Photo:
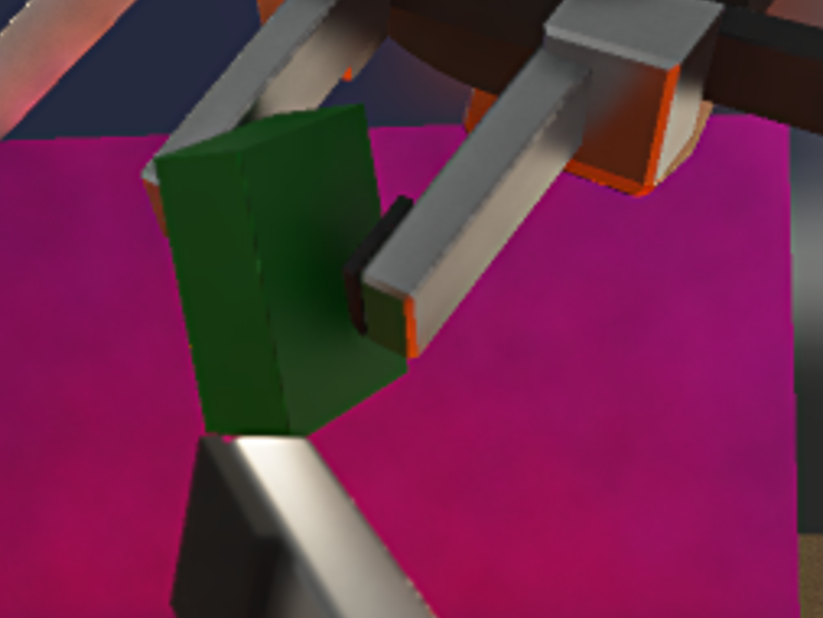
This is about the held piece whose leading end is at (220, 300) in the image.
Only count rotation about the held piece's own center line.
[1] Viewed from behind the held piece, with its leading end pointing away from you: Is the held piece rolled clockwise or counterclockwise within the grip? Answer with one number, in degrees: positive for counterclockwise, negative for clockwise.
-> -27

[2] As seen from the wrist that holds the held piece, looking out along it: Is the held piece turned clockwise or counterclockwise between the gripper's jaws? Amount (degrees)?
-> Clockwise, 27°
